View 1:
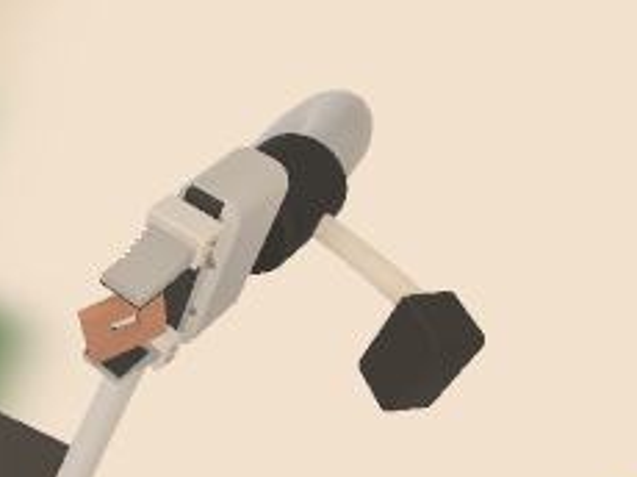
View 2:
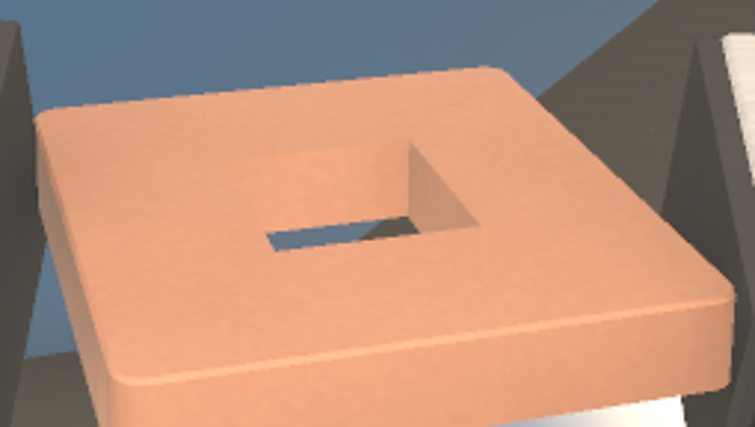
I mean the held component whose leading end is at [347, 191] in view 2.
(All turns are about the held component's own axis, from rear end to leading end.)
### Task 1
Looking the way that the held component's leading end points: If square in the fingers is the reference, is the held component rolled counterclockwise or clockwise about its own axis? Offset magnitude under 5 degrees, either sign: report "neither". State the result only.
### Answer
clockwise
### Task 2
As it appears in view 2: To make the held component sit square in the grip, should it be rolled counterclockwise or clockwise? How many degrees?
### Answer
clockwise, 18 degrees
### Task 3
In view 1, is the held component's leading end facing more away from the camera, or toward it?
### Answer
toward
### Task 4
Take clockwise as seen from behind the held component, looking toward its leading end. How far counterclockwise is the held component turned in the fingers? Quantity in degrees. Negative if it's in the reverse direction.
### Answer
-18
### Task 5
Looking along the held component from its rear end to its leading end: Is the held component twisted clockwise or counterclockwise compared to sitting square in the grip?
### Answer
clockwise
